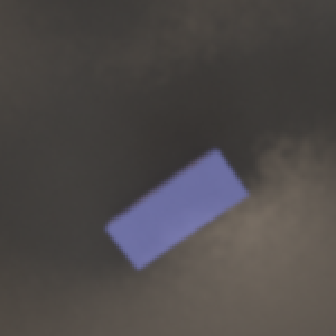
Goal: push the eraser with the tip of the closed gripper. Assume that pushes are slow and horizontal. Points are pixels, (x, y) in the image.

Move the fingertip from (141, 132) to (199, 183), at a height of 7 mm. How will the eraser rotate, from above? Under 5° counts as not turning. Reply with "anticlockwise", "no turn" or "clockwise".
clockwise
